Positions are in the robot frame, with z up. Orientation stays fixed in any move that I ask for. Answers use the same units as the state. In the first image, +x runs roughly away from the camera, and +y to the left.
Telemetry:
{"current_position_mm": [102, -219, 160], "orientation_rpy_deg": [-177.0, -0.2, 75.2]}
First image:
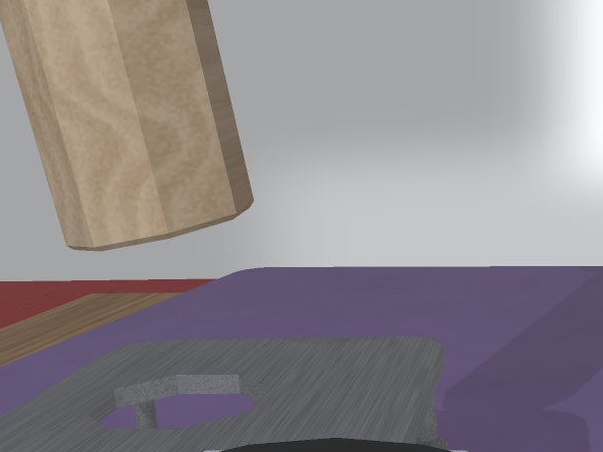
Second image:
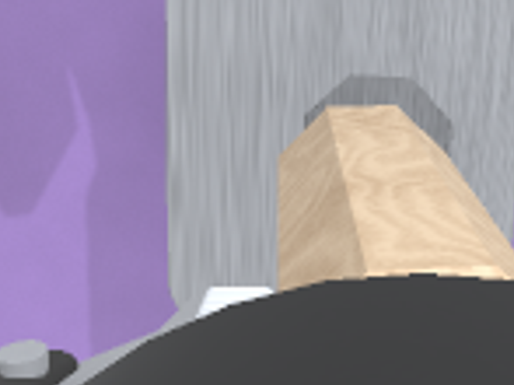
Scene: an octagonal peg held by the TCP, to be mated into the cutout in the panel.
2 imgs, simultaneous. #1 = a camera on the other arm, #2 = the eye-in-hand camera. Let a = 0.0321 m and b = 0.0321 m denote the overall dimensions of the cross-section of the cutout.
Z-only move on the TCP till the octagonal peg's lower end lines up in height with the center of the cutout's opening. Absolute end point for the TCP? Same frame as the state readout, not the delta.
[102, -219, 128]
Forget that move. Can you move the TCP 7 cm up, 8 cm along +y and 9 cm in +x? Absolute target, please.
[192, -139, 230]
